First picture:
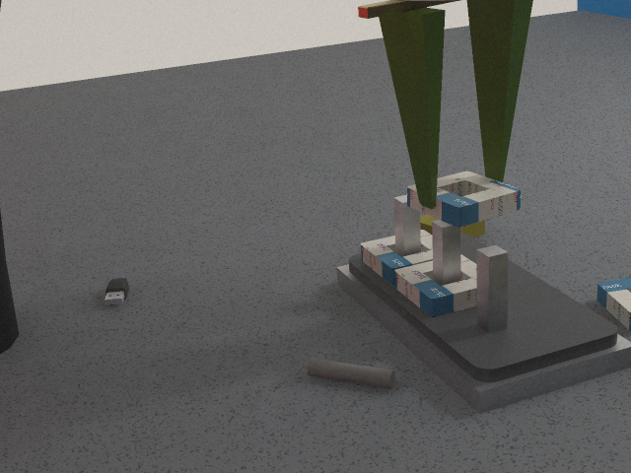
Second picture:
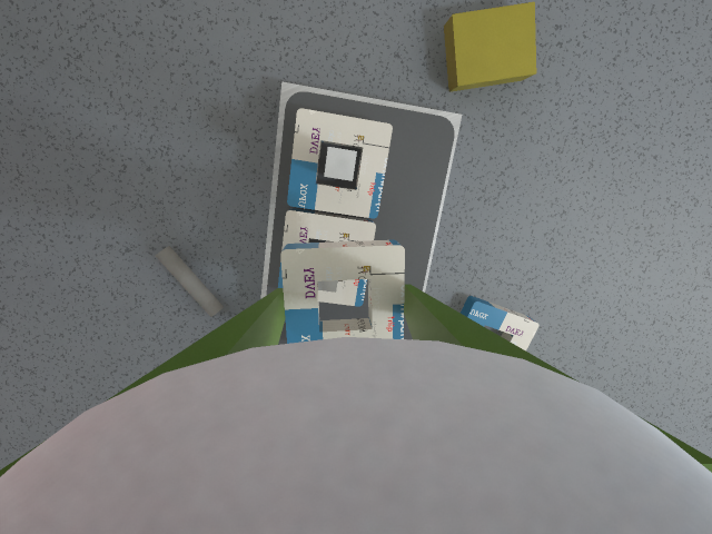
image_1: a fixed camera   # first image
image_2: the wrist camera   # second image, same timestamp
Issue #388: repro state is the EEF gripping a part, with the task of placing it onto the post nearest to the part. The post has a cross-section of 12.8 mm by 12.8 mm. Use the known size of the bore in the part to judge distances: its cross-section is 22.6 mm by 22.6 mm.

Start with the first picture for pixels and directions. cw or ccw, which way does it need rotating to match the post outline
cw
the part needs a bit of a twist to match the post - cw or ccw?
cw
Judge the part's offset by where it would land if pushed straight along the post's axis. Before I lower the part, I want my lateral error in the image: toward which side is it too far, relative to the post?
The right.
